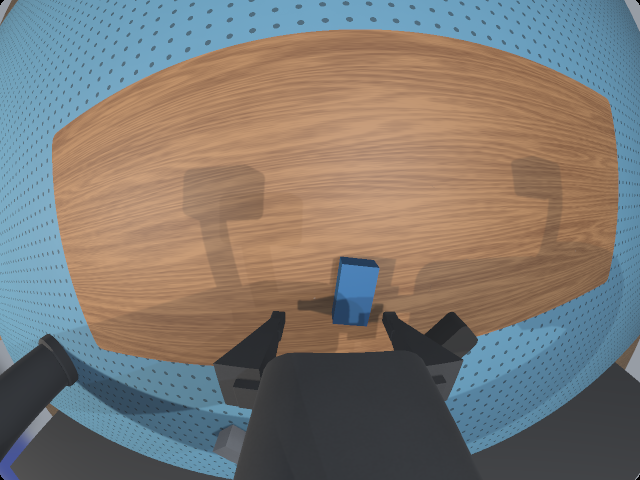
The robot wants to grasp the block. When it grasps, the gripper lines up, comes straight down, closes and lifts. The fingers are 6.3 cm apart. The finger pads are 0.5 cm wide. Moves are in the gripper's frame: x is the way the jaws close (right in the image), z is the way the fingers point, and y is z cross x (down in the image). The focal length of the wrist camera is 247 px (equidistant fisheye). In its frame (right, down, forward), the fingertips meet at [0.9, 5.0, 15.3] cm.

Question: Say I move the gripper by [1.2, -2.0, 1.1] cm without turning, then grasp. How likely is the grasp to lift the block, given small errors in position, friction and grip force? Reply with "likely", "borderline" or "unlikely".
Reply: likely

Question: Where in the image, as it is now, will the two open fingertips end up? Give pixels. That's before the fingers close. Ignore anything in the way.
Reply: [304, 281] and [398, 281]
